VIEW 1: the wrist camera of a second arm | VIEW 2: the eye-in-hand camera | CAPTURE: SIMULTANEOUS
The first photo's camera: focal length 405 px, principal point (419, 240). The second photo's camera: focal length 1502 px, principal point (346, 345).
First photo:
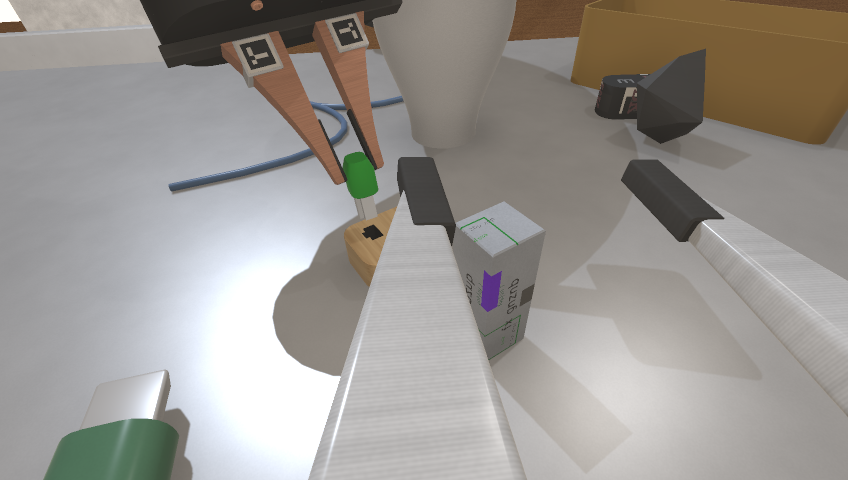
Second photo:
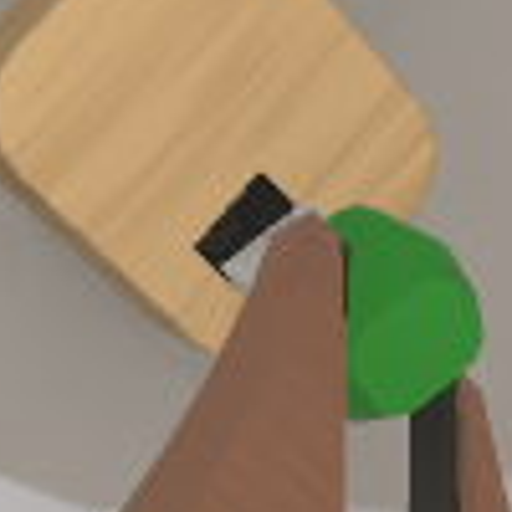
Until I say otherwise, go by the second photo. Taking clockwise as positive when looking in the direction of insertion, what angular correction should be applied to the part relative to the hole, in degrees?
-10°
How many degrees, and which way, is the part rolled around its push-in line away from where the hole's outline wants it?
10° clockwise.
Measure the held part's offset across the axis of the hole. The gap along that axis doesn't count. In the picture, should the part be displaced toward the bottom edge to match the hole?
No
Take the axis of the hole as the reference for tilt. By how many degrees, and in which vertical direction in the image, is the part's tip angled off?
6° up
